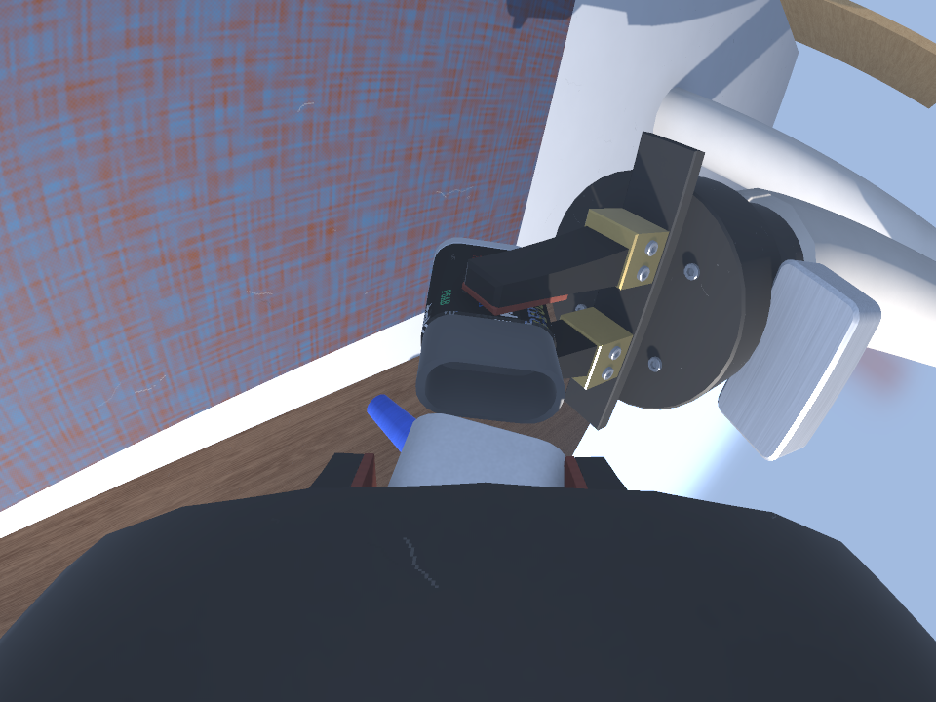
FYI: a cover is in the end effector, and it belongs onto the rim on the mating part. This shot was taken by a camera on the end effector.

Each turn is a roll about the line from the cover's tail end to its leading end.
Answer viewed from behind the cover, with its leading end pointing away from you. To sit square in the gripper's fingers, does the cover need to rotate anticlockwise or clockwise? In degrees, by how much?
Anticlockwise, 7°
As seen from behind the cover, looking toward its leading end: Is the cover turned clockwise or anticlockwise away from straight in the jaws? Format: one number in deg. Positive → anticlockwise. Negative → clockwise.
-7
